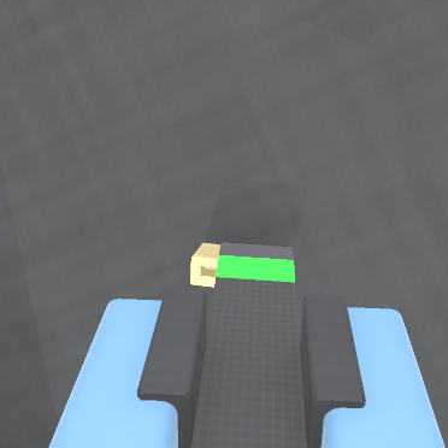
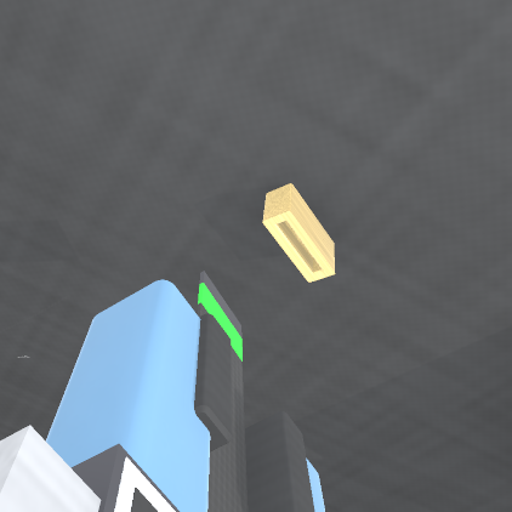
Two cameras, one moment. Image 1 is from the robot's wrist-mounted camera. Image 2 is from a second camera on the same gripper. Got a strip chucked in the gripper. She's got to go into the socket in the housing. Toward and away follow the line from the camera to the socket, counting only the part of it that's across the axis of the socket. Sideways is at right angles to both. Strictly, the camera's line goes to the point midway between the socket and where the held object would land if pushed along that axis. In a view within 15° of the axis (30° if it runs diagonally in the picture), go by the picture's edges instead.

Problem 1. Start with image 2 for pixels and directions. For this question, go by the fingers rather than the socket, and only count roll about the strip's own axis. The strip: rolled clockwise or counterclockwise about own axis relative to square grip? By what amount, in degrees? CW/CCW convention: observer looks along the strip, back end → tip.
Clockwise, 2°

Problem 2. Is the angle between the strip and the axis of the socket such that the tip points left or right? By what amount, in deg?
Left, 7°

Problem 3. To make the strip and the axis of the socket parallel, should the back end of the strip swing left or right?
Left

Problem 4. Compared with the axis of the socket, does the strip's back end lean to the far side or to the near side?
Near side

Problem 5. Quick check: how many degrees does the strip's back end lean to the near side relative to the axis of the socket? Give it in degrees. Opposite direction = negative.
16

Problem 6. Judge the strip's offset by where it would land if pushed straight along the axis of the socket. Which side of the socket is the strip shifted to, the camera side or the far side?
The far side, 2 mm.

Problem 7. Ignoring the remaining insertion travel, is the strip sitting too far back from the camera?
Yes.

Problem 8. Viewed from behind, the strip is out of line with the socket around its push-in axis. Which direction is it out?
Clockwise

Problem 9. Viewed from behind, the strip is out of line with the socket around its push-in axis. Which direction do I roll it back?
Counterclockwise
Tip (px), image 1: (256,246)
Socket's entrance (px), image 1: (233,275)
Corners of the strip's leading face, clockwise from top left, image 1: (220,242), (292,247), (292,250), (220,246)
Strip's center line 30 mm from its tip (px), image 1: (252,375)
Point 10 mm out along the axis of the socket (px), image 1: (222,294)
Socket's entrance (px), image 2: (299,248)
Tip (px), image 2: (221,299)
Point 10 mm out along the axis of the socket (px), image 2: (298,284)
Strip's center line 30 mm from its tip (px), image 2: (219,426)
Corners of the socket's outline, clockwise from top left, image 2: (276,225), (285,221), (321,270), (312,273)
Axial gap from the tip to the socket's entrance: 15 mm
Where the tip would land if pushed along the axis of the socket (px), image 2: (231,244)
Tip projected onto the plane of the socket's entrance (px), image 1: (267,223)

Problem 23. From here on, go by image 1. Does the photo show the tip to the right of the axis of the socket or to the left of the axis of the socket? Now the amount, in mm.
Right, 2 mm
